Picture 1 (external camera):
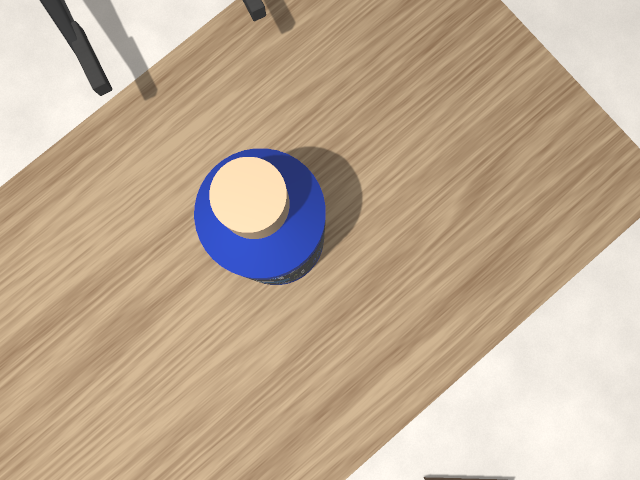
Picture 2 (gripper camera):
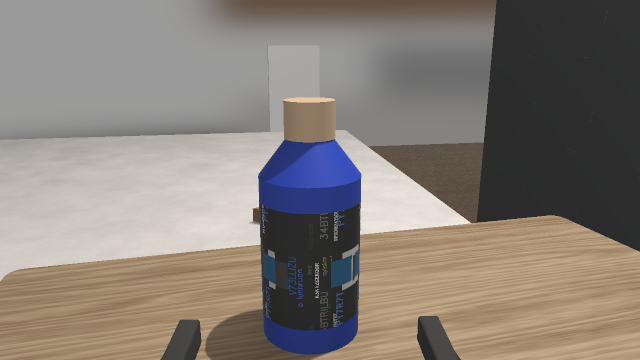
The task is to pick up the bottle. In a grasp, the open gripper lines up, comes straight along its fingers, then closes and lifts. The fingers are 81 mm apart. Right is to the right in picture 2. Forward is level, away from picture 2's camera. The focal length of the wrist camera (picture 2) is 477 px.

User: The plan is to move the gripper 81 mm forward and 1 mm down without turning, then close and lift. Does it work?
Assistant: No.

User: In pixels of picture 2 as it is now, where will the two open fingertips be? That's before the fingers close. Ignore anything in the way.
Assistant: (236, 247) and (387, 245)

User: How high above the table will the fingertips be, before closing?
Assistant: 60 mm

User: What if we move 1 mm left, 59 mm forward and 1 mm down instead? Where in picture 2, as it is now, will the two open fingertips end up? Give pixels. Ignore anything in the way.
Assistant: (227, 265) and (391, 263)

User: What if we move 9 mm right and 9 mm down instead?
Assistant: (225, 353) and (438, 349)

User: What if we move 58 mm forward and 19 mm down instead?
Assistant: (231, 298) and (392, 296)

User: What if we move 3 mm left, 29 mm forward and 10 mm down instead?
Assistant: (211, 313) and (396, 310)
